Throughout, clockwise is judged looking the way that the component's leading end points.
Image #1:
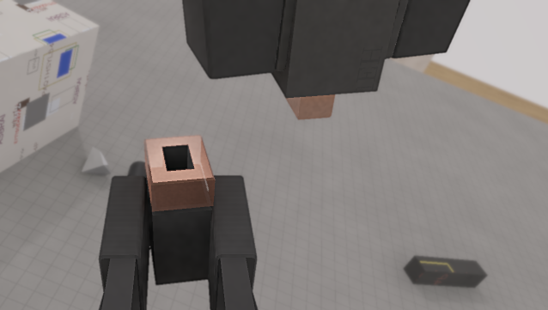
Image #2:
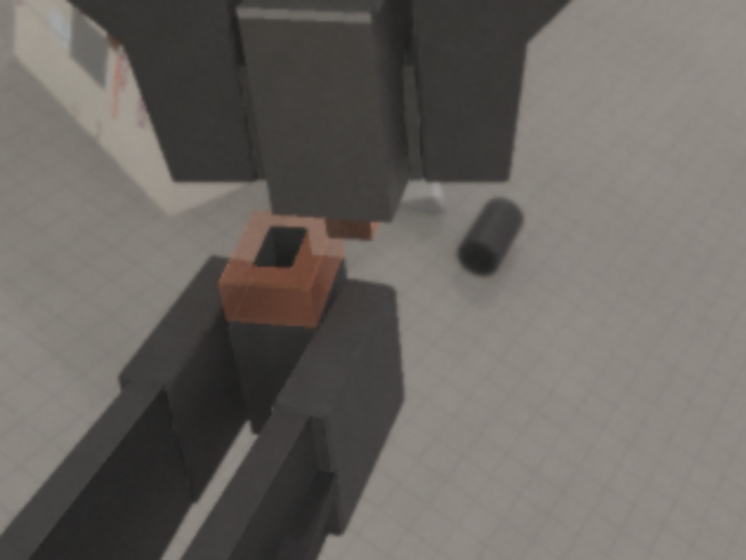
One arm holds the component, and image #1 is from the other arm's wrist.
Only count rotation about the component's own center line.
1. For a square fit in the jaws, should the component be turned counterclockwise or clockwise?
Counterclockwise
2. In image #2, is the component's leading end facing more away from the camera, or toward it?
Away
